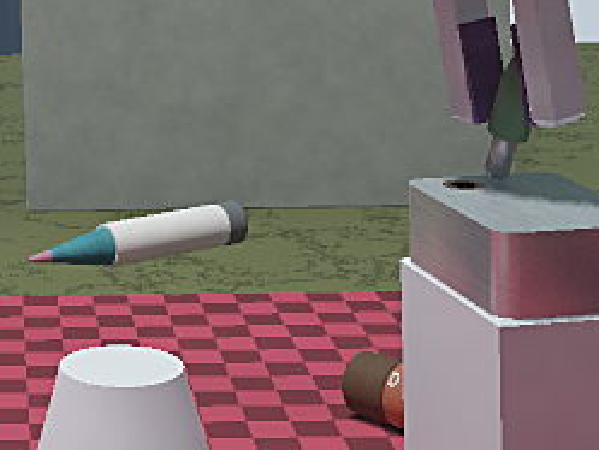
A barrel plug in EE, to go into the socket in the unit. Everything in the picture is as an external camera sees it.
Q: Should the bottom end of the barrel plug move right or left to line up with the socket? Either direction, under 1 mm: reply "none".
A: left
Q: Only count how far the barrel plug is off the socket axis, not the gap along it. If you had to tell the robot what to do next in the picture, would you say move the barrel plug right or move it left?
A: I'd say move it left.
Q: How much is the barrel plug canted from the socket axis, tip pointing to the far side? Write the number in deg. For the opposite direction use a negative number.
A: 15
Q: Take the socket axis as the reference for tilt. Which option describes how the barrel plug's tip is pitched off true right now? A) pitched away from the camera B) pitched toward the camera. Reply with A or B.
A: A
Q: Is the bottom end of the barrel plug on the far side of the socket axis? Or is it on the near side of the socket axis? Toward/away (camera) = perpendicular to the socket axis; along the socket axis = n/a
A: far side
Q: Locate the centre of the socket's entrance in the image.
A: (463,185)
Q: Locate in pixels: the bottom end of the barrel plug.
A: (495,174)
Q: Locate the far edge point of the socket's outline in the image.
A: (463,182)
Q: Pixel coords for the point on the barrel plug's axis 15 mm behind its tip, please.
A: (511,117)
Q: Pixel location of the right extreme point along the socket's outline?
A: (477,185)
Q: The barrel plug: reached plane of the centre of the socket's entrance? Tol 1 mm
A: yes
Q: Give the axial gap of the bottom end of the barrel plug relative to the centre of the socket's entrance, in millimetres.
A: 0.8
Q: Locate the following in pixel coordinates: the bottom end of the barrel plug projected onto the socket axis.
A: (463,181)
